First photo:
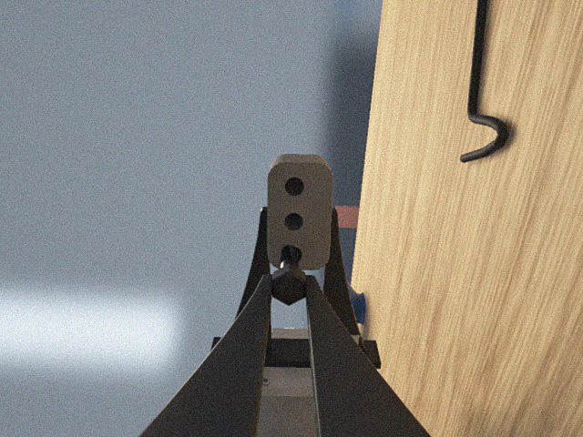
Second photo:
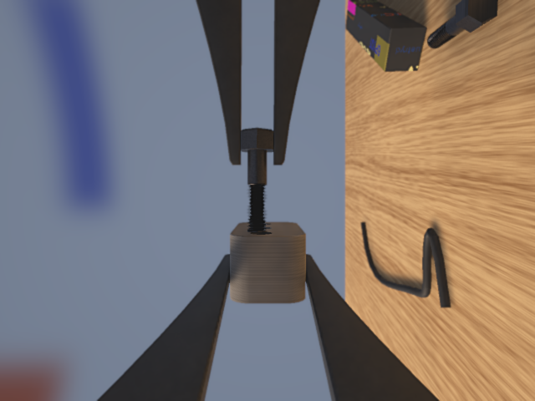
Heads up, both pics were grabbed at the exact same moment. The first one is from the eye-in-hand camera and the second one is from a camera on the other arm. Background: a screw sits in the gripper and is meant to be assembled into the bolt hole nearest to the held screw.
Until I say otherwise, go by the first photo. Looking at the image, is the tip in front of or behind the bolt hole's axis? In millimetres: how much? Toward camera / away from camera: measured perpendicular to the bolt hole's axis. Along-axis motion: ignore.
In front, 1.5 mm

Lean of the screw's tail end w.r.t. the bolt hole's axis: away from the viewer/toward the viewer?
Toward

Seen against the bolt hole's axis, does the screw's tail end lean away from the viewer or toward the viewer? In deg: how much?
Toward, 2°
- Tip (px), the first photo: (289, 252)
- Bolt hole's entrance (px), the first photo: (293, 255)
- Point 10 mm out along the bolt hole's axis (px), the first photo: (293, 264)
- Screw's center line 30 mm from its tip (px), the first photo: (289, 278)
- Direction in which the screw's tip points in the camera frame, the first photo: [0.00, -0.26, 0.96]
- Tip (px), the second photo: (256, 231)
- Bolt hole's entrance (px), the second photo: (261, 233)
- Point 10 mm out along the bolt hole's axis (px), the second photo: (261, 207)
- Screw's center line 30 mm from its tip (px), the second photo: (257, 155)
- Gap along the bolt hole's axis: 0.3 mm
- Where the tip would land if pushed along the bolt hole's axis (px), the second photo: (256, 232)
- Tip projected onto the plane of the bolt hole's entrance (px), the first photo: (289, 252)
